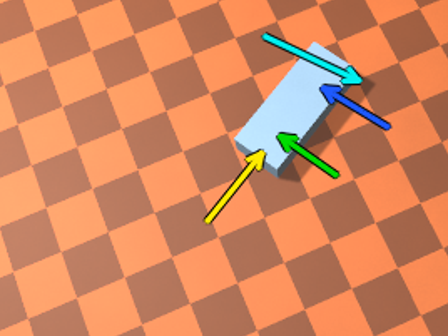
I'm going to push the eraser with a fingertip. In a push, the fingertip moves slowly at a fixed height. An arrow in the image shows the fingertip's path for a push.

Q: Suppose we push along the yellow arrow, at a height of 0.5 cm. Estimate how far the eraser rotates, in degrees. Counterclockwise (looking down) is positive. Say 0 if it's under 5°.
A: 0
